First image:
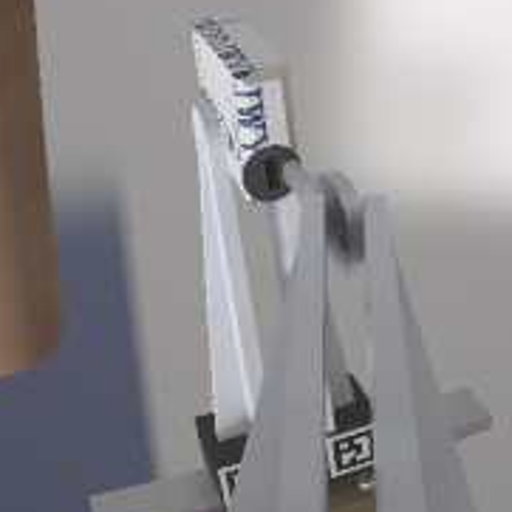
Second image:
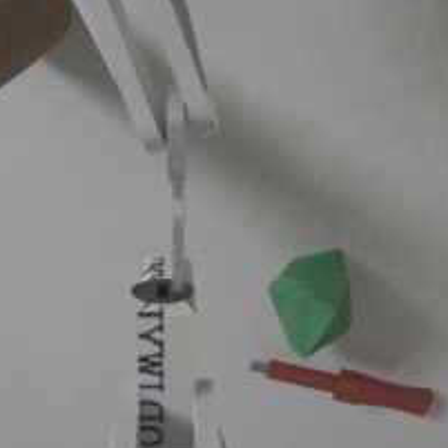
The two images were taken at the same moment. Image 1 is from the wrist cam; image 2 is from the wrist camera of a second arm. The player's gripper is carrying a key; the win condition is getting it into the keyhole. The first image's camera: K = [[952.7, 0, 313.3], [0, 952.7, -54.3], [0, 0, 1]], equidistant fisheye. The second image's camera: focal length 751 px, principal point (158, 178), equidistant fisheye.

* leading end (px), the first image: (287, 171)
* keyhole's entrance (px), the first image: (272, 173)
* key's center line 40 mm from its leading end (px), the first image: (358, 247)
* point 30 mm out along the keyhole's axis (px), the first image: (322, 242)
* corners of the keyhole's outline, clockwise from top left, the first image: (264, 159), (275, 156), (279, 187), (268, 190)
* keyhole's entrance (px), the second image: (162, 290)
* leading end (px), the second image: (178, 290)
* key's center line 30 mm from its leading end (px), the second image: (178, 137)
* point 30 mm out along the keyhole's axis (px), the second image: (161, 140)
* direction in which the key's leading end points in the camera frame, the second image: [0.01, 0.99, 0.16]
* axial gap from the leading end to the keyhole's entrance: 0.000 m
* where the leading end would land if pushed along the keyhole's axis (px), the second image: (178, 291)
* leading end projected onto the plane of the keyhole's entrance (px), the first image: (287, 170)
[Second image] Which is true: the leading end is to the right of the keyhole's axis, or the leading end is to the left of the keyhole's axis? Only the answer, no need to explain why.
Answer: right
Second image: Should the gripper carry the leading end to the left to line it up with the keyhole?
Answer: yes
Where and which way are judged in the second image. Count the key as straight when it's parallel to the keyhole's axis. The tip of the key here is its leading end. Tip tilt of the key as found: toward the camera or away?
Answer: As found, the tip is tilted 6° toward the camera.
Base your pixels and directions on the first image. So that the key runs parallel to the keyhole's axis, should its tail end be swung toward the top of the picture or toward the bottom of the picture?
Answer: down
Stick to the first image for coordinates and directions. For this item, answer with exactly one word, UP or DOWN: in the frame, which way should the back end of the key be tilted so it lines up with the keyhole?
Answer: DOWN
